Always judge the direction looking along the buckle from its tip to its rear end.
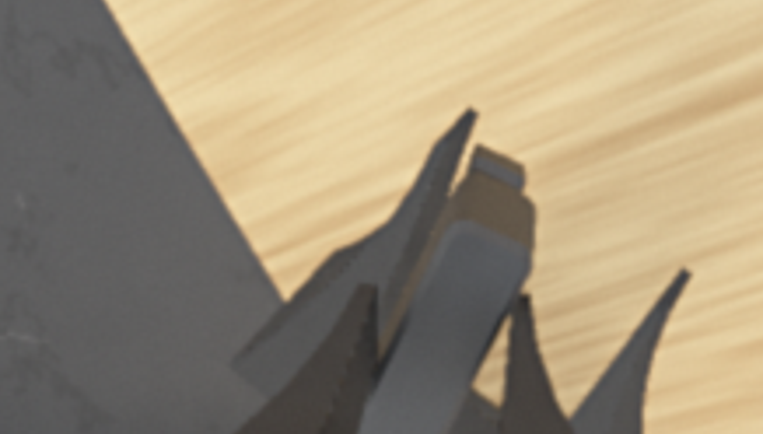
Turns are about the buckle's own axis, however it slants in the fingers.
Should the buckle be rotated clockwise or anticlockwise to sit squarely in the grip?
clockwise
